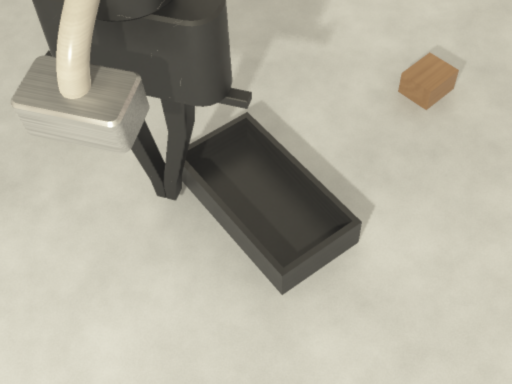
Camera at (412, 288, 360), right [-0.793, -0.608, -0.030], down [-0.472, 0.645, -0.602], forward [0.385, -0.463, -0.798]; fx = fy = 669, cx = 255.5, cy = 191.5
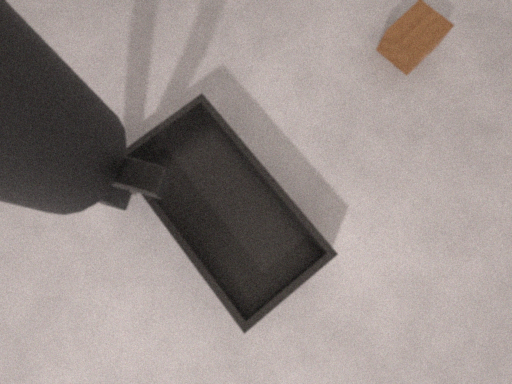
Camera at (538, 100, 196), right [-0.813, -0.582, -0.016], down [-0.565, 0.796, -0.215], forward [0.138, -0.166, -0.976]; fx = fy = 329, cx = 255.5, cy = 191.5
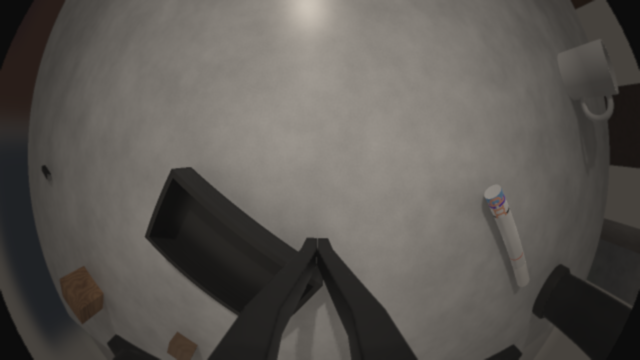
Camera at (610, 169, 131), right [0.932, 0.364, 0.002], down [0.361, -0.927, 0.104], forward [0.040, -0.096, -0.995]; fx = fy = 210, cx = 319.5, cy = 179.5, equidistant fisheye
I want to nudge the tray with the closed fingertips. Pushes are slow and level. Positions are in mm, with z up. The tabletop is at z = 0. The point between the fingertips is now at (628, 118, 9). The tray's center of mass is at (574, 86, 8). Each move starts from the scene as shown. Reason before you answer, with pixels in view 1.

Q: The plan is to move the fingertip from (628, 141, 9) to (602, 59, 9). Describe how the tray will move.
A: Center of mass: (263, 200)
Path: (145, 214) to (255, 154)
Looking along the push, its line passes 35 mm left of the center of mass.
Pushing on the left turns it clockwise.
Answer: It slides, and turns clockwise by about 45° (seen from above).

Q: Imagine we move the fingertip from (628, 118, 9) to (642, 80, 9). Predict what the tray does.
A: Center of mass: (263, 200)
Path: (169, 191) to (191, 147)
Looking along the push, its line passes 62 mm left of the center of mass.
Pushing on the left turns it clockwise.
Answer: It slides, and turns clockwise by about 20° (seen from above).
